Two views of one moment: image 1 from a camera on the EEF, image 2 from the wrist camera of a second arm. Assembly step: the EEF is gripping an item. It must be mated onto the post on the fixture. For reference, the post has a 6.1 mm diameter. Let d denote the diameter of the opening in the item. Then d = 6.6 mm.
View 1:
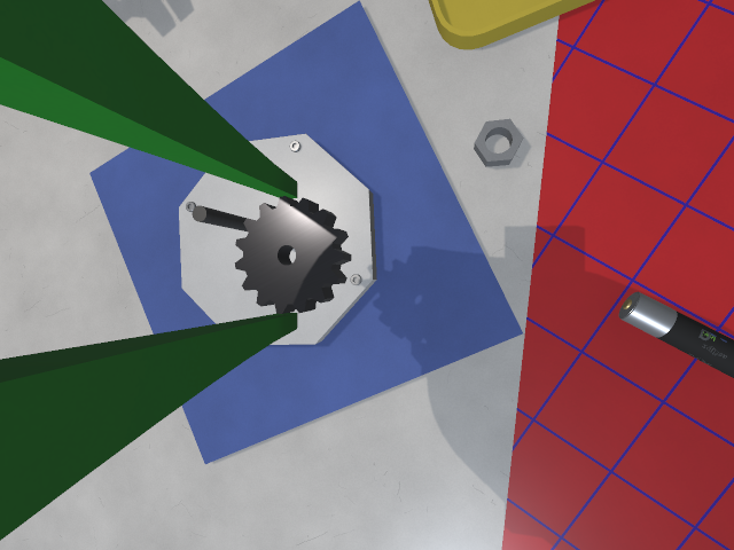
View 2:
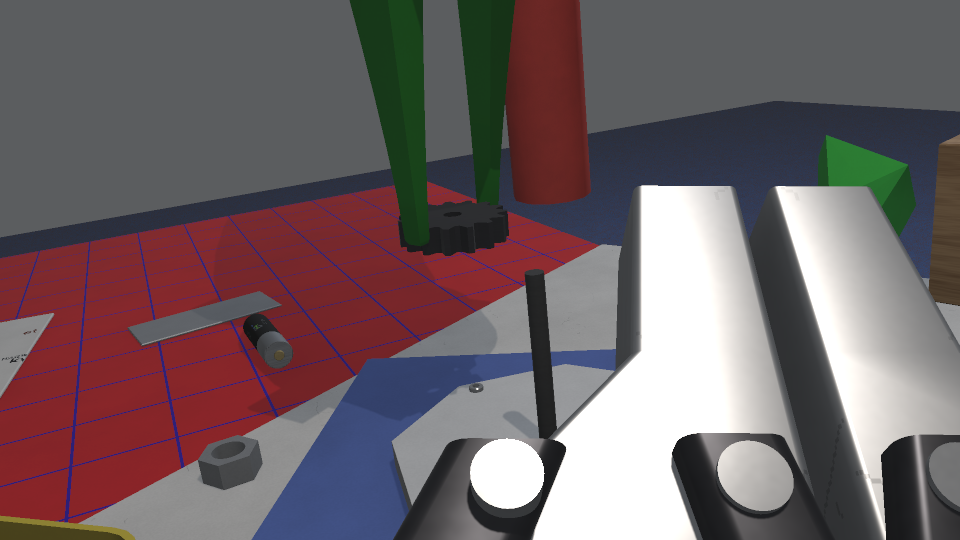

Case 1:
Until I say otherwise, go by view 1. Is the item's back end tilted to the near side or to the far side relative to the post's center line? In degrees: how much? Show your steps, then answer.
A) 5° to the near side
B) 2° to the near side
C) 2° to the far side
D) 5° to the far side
Leading end at (298,256)
10 mm back along its center line: (285,255)
If it were straight, that would be at (286,255)
The difference has a component of 1.0 px to the far side
At about 2.9 px/mm, that's 1.0 / 2.9 = 0.3 mm
Its back end leans asin(0.3 / 10) = 2° that way, so its leading end points to the near side
=> C
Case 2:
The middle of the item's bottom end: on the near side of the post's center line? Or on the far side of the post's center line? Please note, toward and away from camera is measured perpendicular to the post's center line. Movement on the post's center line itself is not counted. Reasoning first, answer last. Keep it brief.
View 1: leading end at (298,256), post at (199,213)
View 2: leading end at (454,239), post at (534,272)
Let g be the gap along the axis, d the offset away from view 1's camera, and s the offset downward in view 1
s ≈ 8.3 mm
In view 1 it looks -33.4 mm out along the axis: 0.59 g + 0.81 d - 0.03 s = -33.4
In view 2 it looks 14.0 mm out along the axis: 0.95 g - 0.21 d + 0.23 s = 14.0
Solving: g = 3.2 mm, d = -43.2 mm
=> near side
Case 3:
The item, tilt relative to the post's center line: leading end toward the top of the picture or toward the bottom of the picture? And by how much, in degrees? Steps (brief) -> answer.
Leading end at (298,256)
10 mm back along its center line: (285,255)
If it were straight, that would be at (286,255)
The difference has a component of 0.2 px toward the bottom of the picture
At about 3.11 px/mm, that's 0.2 / 3.11 = 0.1 mm
Its back end leans asin(0.1 / 10) = 1° that way, so its leading end points toward the top of the picture
=> up, 1°
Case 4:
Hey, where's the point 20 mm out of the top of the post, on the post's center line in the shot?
(160,204)
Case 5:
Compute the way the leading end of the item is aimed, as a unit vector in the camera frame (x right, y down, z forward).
[0.26, 0.00, 0.97]
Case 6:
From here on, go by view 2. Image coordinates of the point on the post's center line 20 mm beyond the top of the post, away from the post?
(528,209)
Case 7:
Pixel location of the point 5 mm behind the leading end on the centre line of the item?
(453,225)
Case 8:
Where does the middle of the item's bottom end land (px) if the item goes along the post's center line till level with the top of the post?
(455,248)
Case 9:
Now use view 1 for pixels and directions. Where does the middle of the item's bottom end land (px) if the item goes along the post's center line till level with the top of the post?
(302,256)
